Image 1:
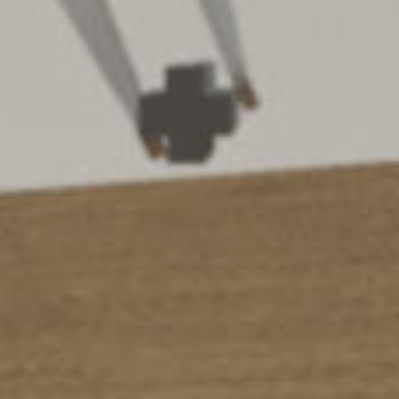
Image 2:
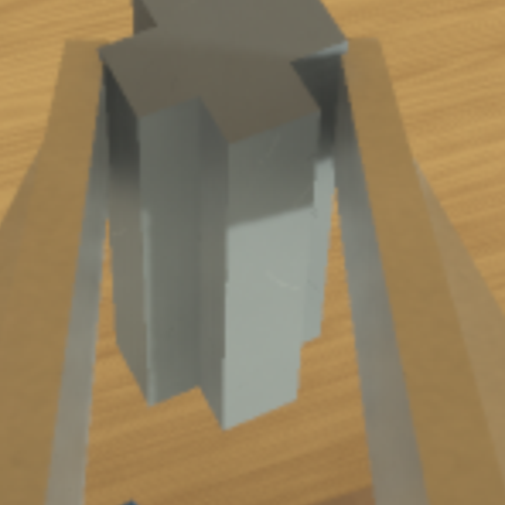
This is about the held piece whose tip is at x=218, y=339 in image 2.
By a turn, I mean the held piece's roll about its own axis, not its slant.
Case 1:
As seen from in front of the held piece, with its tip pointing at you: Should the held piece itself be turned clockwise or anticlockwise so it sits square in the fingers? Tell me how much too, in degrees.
25 degrees anticlockwise
